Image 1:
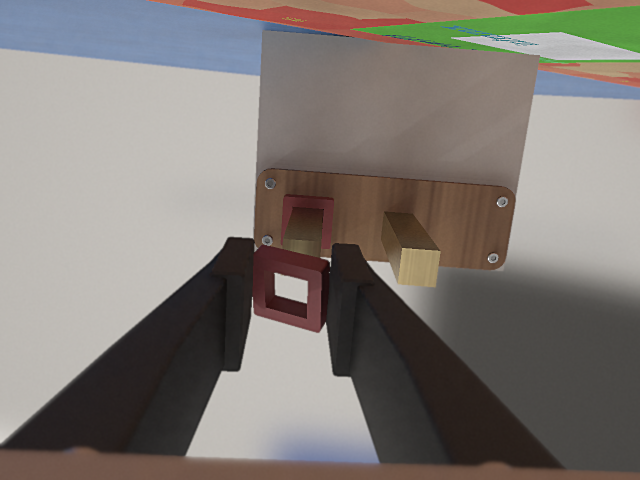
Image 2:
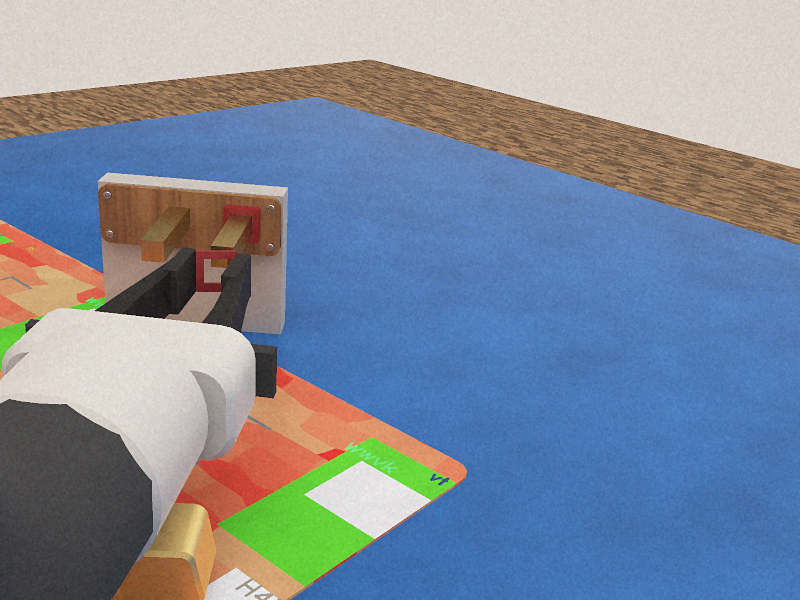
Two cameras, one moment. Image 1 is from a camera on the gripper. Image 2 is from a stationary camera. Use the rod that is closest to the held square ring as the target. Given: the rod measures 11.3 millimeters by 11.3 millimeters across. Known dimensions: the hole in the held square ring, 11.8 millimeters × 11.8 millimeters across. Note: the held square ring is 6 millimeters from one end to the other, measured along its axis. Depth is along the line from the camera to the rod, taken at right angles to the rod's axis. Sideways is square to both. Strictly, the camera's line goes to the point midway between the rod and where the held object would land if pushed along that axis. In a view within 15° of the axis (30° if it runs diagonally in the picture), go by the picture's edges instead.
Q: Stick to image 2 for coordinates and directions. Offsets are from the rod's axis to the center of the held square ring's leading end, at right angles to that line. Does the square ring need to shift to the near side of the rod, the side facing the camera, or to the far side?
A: far

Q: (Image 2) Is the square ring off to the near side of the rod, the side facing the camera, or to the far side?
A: near

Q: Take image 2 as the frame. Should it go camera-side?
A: No.

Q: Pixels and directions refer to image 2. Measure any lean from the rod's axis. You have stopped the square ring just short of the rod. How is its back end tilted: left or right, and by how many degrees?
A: Right, 10°

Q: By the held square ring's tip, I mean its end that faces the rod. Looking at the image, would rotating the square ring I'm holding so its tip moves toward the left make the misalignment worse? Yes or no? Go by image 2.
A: Yes

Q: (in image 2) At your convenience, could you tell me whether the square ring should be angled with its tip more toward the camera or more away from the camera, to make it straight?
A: Toward

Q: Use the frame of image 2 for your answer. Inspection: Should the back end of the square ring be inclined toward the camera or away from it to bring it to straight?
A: The back end should be inclined 25° away from the camera.

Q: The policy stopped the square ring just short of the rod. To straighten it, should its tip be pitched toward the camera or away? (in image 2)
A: Its tip should be pitched toward the camera.
